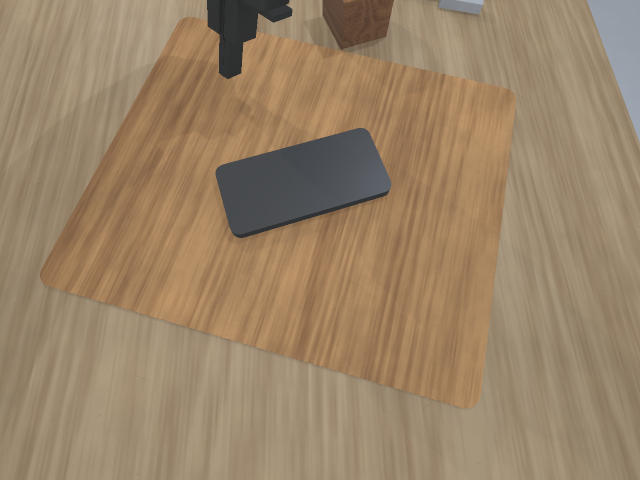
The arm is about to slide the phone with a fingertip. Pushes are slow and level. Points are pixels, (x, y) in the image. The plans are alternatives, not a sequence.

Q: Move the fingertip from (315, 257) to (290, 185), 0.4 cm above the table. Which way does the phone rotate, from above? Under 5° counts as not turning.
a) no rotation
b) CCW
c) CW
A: c

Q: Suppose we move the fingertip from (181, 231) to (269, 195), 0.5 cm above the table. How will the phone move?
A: It slides along with almost no turn.
